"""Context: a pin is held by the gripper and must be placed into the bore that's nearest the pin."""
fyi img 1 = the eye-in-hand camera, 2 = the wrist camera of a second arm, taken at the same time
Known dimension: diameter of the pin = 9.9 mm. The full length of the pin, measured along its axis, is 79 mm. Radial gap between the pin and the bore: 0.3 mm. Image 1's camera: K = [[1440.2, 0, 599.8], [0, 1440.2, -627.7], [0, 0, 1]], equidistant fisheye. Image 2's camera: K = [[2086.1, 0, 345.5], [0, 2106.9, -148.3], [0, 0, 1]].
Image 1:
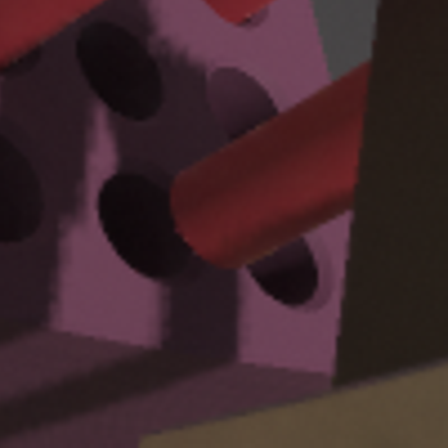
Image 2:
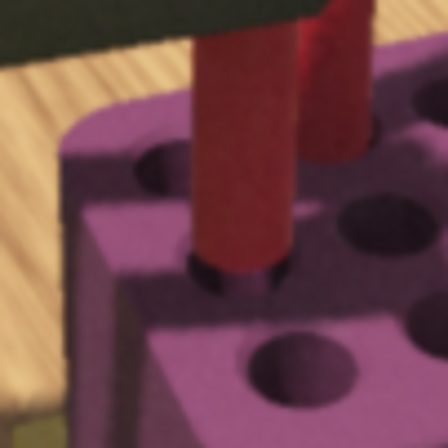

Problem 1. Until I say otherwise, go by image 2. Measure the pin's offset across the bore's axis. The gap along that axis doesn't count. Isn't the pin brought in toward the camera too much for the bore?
Yes

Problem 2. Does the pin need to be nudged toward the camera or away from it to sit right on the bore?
Away from it
